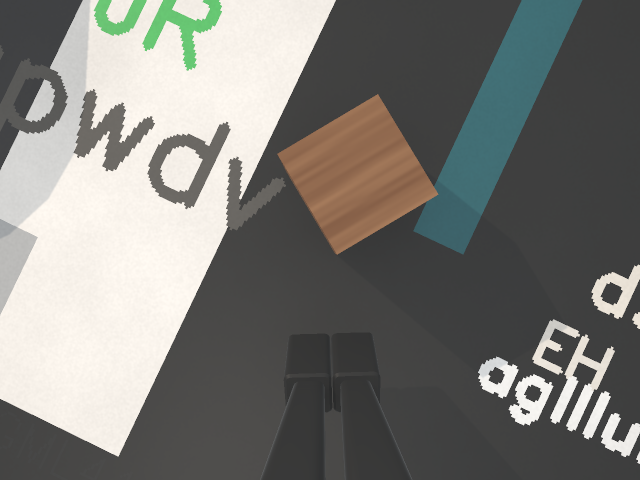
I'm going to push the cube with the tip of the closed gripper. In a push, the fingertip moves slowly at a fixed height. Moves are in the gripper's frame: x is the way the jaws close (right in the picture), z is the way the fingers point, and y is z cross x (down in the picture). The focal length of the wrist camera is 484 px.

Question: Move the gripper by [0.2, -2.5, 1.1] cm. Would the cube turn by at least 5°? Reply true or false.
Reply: true
